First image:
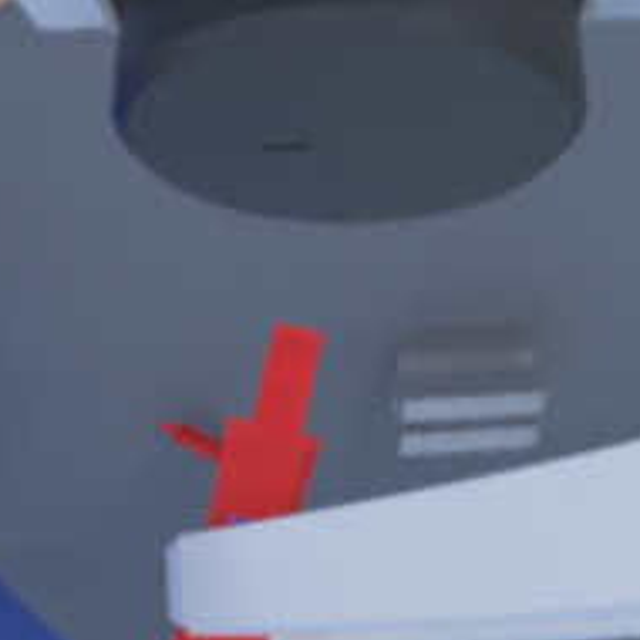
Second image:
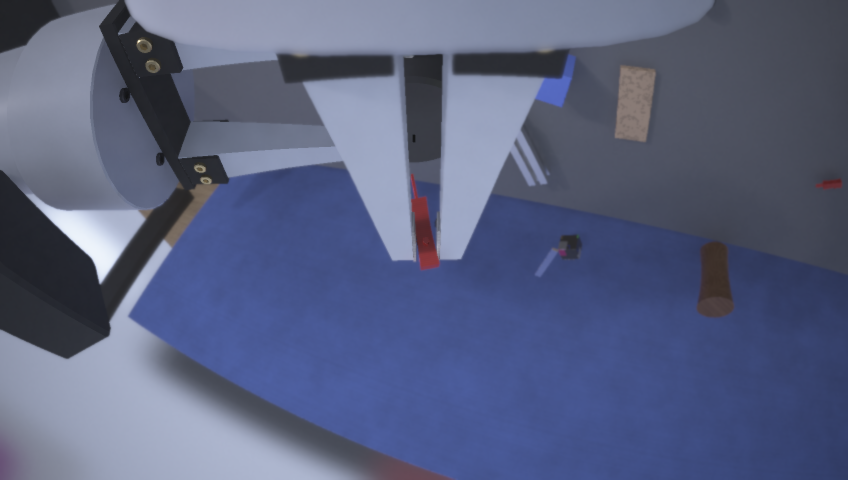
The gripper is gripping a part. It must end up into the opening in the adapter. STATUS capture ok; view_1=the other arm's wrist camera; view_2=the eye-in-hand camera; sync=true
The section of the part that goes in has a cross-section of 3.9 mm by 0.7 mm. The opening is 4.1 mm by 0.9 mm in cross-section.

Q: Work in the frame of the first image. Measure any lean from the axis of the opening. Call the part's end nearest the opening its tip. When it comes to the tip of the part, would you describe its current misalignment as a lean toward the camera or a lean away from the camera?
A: Toward

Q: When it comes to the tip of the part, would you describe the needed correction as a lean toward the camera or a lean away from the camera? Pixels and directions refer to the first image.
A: Away

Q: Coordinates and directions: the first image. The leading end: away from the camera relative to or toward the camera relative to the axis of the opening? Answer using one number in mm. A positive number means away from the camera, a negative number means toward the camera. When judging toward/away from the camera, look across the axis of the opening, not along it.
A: -0.8
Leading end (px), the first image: [299, 328]
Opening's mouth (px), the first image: [283, 147]
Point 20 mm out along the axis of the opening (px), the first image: [280, 372]
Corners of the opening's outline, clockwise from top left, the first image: [258, 146], [306, 143], [307, 148], [260, 151]
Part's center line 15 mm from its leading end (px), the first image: [255, 509]
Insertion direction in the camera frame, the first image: [0.00, -0.84, 0.54]
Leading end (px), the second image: [412, 176]
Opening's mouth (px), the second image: [413, 138]
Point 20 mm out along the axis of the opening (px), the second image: [413, 188]
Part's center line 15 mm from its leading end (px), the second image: [421, 222]
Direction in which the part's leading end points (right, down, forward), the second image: [-0.19, -0.96, 0.20]
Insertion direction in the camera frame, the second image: [-0.01, -0.89, 0.46]
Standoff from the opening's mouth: 16.5 mm
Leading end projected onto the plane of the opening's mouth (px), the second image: [412, 135]
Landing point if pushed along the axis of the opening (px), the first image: [300, 143]
